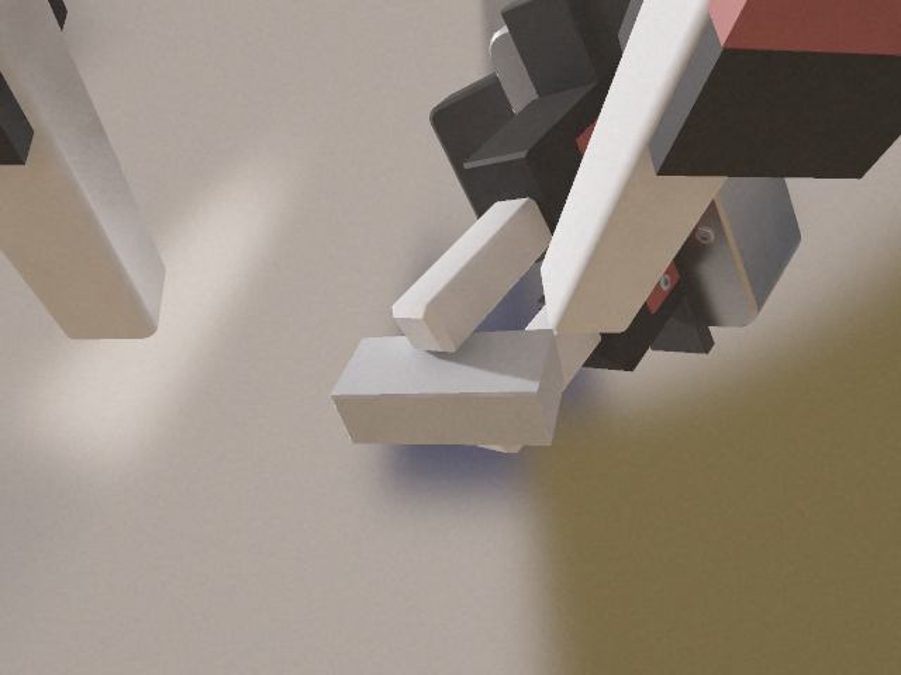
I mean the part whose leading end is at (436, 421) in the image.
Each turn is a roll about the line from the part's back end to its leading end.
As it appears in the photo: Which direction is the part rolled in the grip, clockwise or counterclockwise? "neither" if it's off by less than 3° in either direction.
clockwise
